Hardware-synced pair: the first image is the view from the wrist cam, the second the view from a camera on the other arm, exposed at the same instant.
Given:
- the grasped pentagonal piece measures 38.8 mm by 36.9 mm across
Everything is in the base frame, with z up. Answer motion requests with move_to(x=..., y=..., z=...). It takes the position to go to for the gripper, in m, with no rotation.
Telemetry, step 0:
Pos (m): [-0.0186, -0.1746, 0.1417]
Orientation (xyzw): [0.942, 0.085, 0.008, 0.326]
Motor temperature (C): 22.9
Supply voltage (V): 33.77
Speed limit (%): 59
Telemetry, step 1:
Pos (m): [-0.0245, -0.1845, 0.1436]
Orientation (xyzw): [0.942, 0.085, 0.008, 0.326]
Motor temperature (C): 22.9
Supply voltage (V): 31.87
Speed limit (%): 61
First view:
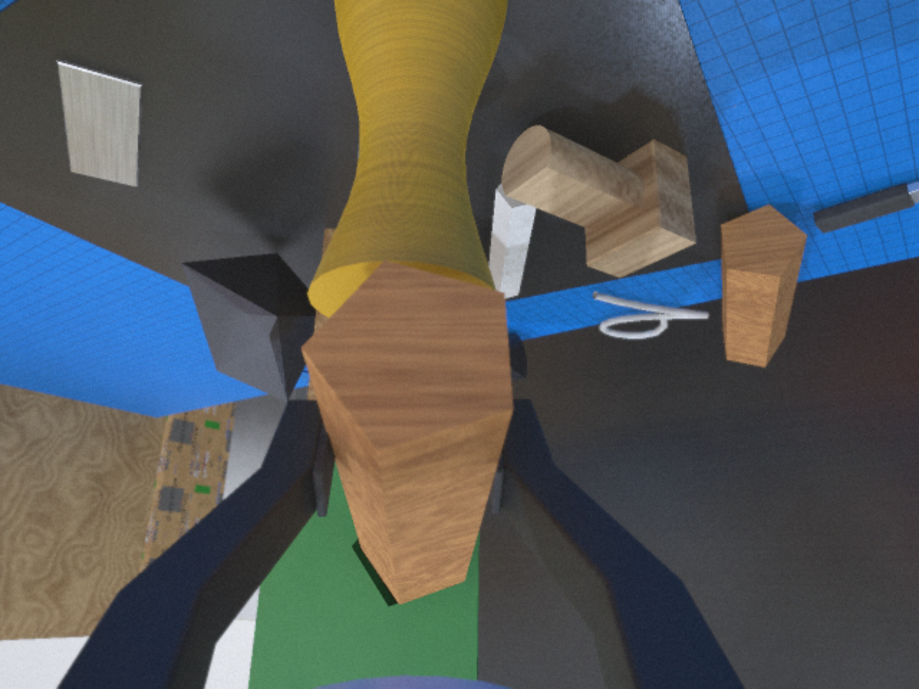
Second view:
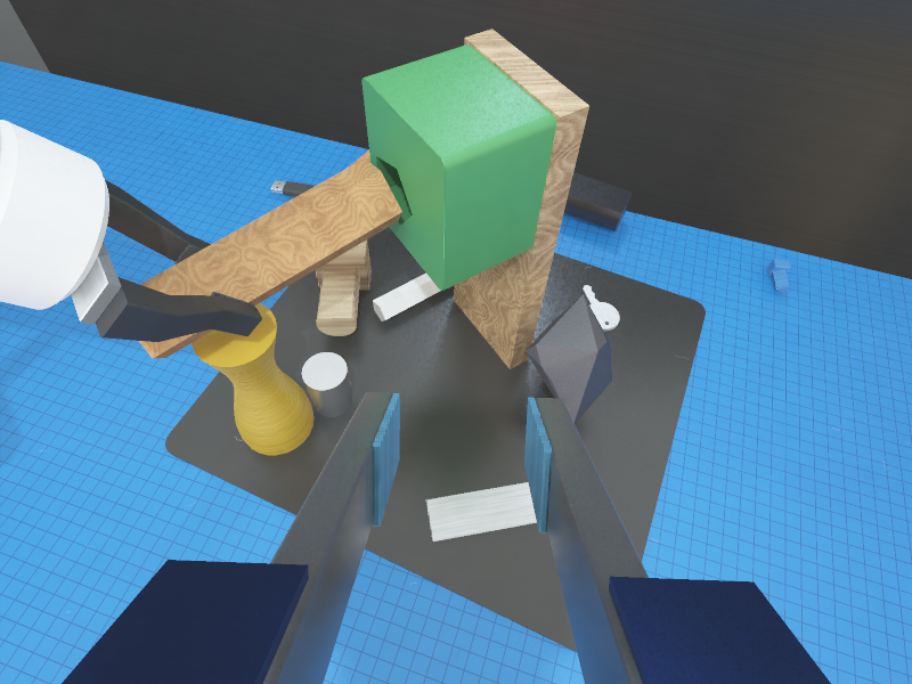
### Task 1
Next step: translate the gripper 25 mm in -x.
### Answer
move_to(x=-0.0495, y=-0.1845, z=0.1436)
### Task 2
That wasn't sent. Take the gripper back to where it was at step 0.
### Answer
move_to(x=-0.0186, y=-0.1746, z=0.1417)
